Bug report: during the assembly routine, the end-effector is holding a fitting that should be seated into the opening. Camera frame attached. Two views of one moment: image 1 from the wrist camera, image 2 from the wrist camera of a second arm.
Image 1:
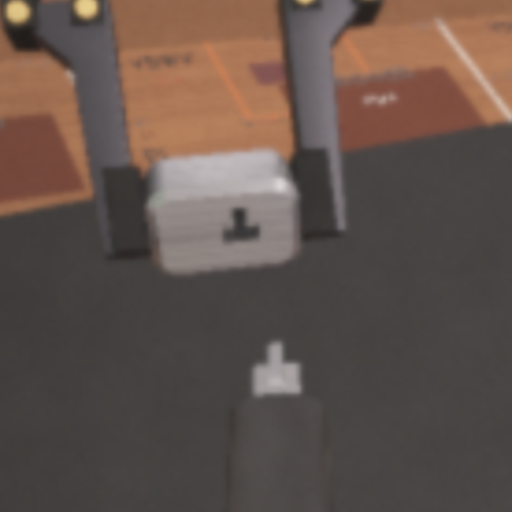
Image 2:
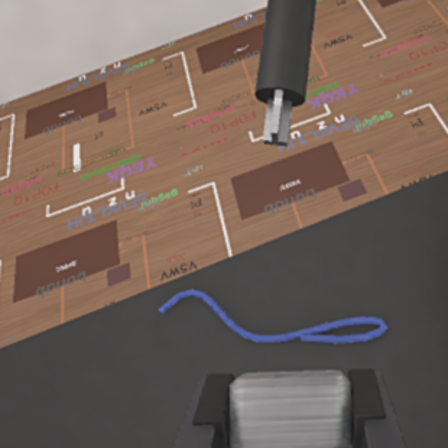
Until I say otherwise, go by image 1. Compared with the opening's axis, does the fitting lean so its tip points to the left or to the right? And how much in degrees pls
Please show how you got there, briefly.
Tip at (276, 360)
30 mm back along its center line: (279, 486)
If it were straight, that would be at (302, 472)
The difference has a component of 26.4 px to the left
At about 6.76 px/mm, that's 26.4 / 6.76 = 3.9 mm
Its back end leans asin(3.9 / 30) = 7° that way, so its tip points to the right
=> 7 degrees right
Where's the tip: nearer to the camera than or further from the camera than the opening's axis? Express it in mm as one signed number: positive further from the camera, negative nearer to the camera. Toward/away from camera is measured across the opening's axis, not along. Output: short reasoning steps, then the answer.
Image 1: tip at (276, 360), opening at (240, 224)
Image 2: tip at (274, 139), opening at (279, 375)
Let g be the gap along the axis, d the offset away from image 1's camera, and s the offset to the right in image 1
s ≈ 0.9 mm
In image 1 it looks 23.7 mm out along the axis: 0.46 g + 0.89 d = 23.7
In image 2 it looks 68.9 mm out along the axis: 0.99 g + 0.1 d - 0.01 s = 68.9
Solving: g = 70.6 mm, d = -9.9 mm
=> -9.9
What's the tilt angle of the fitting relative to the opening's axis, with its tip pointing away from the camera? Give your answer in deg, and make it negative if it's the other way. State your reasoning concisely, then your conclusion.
If it were straight, the fitting would be seen about 35° from end-on
It's seen about 39° from end-on
Its back end leans 39 - 35 = 4° further from the camera, so its tip points nearer to the camera
=> -4
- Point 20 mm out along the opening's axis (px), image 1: (249, 266)
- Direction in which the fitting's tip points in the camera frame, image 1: [-0.08, -0.63, 0.77]
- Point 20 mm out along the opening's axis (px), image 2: (278, 308)
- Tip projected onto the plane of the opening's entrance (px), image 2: (278, 379)
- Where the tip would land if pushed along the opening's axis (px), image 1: (235, 187)
